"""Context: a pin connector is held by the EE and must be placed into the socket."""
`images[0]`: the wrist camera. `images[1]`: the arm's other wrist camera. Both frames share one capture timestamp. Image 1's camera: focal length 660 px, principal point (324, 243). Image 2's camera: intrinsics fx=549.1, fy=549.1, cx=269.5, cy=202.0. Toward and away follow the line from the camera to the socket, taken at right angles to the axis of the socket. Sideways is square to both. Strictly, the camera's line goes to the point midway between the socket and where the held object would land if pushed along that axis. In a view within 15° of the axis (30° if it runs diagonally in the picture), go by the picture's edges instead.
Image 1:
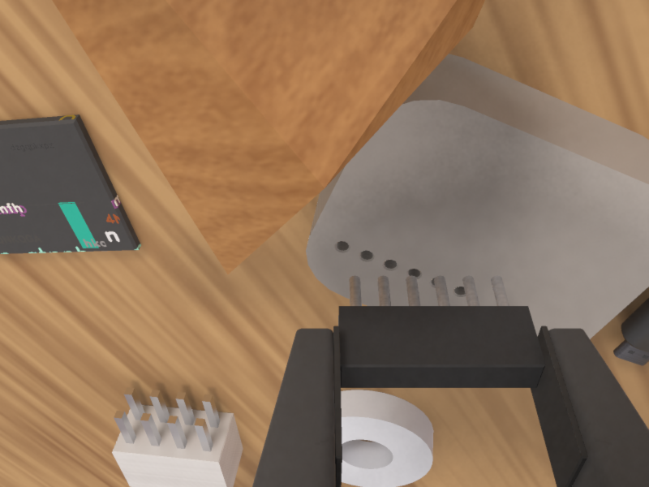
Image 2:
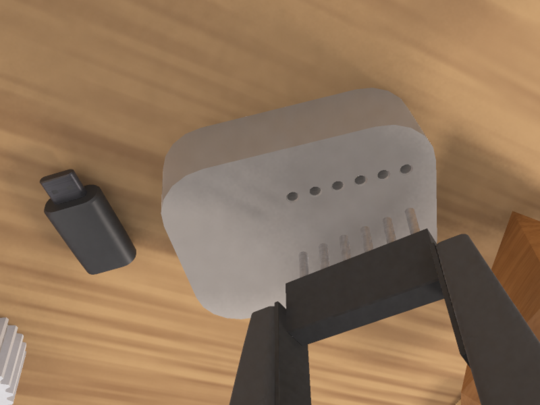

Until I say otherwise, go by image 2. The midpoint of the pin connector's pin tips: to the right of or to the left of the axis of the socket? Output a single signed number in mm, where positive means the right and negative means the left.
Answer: -2.8
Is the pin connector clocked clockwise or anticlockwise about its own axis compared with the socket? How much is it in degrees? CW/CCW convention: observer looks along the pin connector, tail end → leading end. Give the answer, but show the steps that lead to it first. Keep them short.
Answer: Across its leading end, its midline runs from (300, 255) to (412, 209)
Matched to the socket, that would run from (293, 242) to (417, 224)
So it's rolled about 21° anticlockwise
So: anticlockwise, 21 degrees
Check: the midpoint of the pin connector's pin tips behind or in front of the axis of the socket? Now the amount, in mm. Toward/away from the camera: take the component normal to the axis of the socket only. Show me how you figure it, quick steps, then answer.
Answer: Image 2: leading end at (354, 233), socket at (349, 183)
Image 1: leading end at (425, 279), socket at (402, 269)
Let g be the gap along the axis, d the offset away from image 2's camera, and s the offset to the right in image 2
s ≈ -2.8 mm
In image 2 it looks 10.5 mm out along the axis: 0.64 g + 0.76 d + 0.01 s = 10.5
In image 1 it looks 1.4 mm out along the axis: 0.7 g - 0.69 d - 0.16 s = 1.4
Solving: g = 8.2 mm, d = 6.9 mm
So: behind, 6.9 mm
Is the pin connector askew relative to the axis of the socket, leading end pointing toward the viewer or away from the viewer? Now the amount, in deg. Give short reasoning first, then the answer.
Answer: If it were straight, the pin connector would be seen about 45° from end-on
It's seen about 47° from end-on
Its tail end leans 47 - 45 = 2° away from the viewer, so its leading end points toward the viewer
So: toward, 2 degrees
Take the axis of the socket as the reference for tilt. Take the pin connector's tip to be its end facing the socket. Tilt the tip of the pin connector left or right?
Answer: Left
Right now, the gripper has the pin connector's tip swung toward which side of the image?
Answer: Right
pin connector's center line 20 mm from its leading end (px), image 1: (439, 371)
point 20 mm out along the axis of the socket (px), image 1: (395, 350)
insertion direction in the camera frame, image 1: [0.14, -0.67, 0.73]
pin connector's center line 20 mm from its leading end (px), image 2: (366, 310)
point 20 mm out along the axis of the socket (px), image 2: (374, 246)
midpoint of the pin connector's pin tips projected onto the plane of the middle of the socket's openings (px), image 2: (345, 209)
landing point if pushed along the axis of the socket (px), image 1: (426, 248)
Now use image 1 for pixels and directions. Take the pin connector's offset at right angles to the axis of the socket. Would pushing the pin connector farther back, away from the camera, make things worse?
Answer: No
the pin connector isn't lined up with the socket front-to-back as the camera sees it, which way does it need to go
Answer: back, away from the camera
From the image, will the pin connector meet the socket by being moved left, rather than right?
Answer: Yes
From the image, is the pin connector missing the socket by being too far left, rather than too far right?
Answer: No
